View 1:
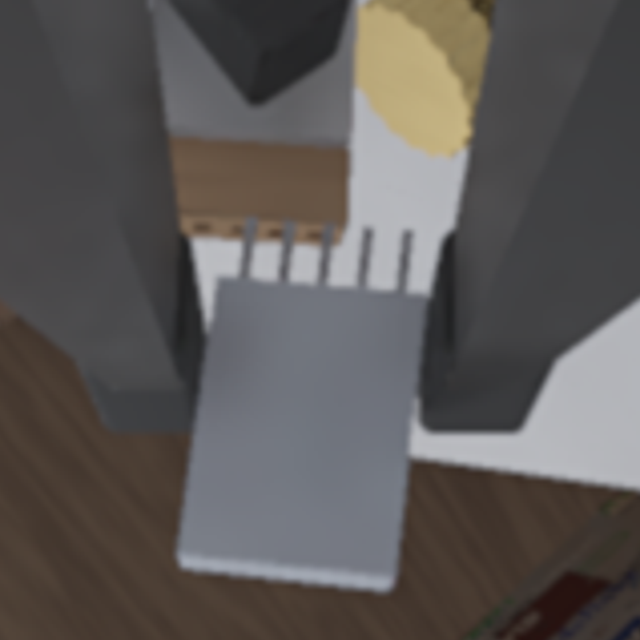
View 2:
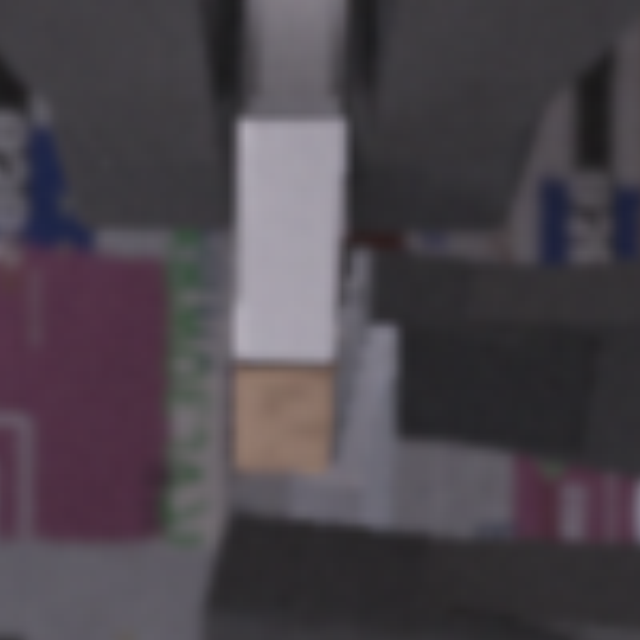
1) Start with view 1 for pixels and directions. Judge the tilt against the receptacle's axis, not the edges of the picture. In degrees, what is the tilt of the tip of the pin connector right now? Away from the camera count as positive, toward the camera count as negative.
+1.8°
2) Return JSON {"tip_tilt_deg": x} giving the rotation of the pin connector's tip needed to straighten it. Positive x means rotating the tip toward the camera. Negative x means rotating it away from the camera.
{"tip_tilt_deg": 1.8}
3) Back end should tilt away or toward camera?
away
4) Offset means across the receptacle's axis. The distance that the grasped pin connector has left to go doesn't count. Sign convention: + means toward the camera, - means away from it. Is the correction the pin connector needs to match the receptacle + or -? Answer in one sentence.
The correction is -.
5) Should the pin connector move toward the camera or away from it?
away
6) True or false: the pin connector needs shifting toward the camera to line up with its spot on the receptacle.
False
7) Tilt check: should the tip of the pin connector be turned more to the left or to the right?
left
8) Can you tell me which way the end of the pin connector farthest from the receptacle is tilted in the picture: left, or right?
Left
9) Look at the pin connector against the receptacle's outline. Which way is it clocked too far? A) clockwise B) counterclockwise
B
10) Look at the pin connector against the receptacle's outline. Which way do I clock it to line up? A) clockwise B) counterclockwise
A
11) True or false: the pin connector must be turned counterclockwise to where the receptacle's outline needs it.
False
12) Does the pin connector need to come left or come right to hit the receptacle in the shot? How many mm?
Left, 8.0 mm
